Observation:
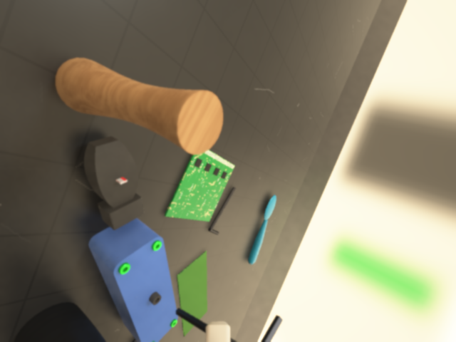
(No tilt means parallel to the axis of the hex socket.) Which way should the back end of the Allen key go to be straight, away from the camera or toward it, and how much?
Away from the camera, 26 degrees.
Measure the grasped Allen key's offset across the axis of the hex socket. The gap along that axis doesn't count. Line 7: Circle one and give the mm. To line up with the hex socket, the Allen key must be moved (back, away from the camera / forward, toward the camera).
Back, away from the camera, 29.4 mm
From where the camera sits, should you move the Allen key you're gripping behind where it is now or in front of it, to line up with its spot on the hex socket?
Behind
